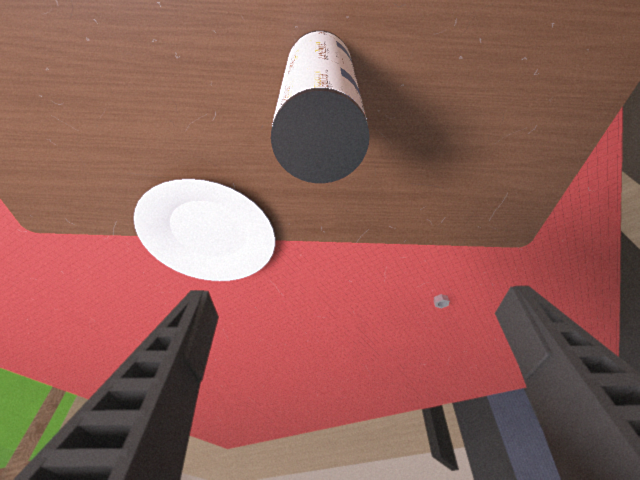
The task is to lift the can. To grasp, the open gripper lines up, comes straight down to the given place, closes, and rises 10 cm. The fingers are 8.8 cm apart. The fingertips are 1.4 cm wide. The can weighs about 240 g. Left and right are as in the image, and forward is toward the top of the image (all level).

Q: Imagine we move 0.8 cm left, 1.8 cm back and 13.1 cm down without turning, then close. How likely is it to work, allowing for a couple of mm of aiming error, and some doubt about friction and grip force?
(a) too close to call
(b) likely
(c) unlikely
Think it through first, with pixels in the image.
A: Open fingertips: (255, 150) and (394, 147)
Their height above the table: 10.7 cm
Way in: clear.
The fingers overlap it by 2.7 cm from their tips.
Width at the pads: 4.6 cm
Once gripped, the pads press on it about 20° from head-on.
Weight: about 240 g
Center of mass: (319, 96), 1.9 cm horizontally from the middle of where it's gripped
The pads can hold that.
Answer: b

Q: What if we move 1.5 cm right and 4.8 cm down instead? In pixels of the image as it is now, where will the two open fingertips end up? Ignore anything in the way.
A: (278, 207) and (491, 204)

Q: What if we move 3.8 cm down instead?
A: (237, 223) and (461, 219)

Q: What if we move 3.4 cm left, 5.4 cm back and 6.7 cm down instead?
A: (202, 263) and (356, 261)

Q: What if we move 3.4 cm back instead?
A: (234, 356) and (467, 353)

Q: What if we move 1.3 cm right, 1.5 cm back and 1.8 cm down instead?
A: (267, 288) and (501, 285)

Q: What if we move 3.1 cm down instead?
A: (233, 235) and (467, 232)

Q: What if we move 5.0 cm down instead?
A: (242, 204) and (452, 201)

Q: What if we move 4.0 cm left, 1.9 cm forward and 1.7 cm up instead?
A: (7, 317) and (390, 313)
